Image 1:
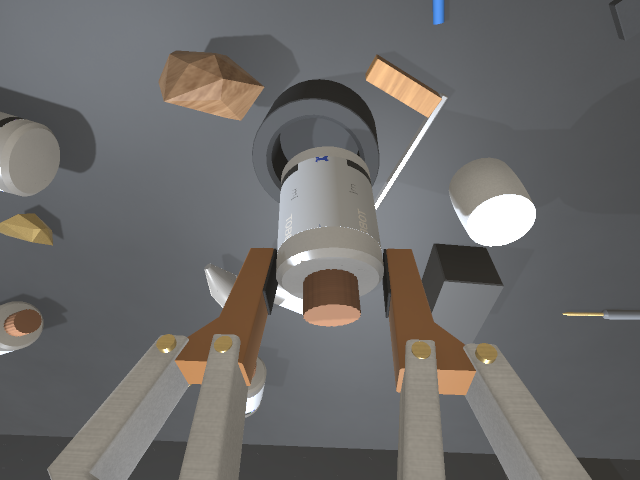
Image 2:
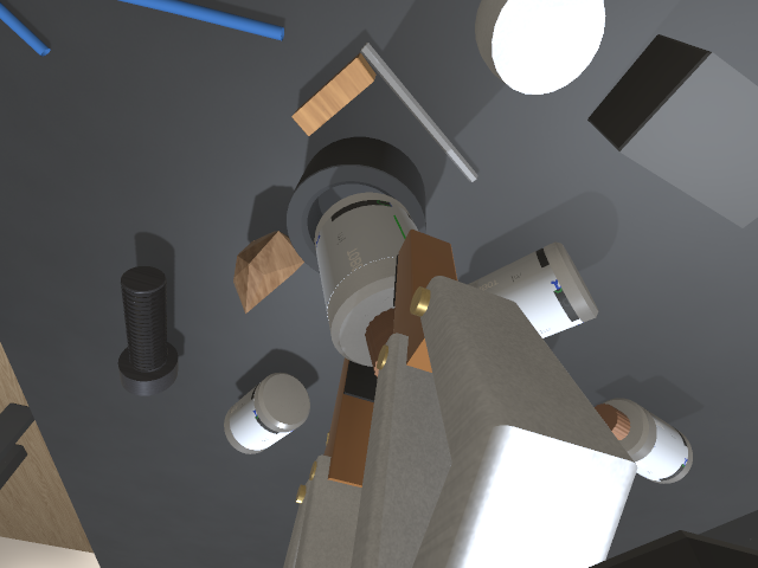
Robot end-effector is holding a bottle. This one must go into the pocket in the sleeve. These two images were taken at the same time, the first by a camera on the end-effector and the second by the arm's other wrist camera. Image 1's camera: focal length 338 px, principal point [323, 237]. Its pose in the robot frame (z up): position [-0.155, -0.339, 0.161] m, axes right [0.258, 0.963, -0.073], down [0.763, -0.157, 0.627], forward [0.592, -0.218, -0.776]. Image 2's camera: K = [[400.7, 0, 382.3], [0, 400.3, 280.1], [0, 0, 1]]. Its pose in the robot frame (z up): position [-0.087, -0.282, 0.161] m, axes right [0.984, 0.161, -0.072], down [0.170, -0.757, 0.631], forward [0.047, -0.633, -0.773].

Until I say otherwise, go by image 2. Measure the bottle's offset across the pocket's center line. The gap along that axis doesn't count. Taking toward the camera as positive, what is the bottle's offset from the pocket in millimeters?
4.4 mm
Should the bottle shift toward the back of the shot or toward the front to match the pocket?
Toward the back
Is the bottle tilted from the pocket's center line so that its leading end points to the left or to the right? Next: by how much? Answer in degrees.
left, 17.0 deg
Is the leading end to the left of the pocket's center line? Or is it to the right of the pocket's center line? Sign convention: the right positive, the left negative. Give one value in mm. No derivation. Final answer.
3.4
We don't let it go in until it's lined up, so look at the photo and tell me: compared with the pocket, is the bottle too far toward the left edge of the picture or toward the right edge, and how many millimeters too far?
Toward the right edge, 3.4 mm
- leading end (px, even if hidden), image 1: [325, 177]
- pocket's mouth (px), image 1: [315, 164]
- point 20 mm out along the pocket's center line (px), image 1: [310, 188]
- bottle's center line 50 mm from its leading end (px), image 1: [330, 284]
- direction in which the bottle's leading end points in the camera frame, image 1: [-0.03, -0.82, 0.57]
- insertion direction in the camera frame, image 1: [0.07, -0.63, 0.78]
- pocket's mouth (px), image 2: [355, 231]
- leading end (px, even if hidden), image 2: [363, 234]
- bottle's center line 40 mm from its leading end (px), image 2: [389, 307]
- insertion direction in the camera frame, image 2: [0.07, -0.63, 0.77]
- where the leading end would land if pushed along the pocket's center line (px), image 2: [365, 224]
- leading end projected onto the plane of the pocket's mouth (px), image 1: [326, 169]
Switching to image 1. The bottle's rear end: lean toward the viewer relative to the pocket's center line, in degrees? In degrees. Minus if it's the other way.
-15.2
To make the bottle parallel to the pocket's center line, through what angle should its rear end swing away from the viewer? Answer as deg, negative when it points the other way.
-15.2
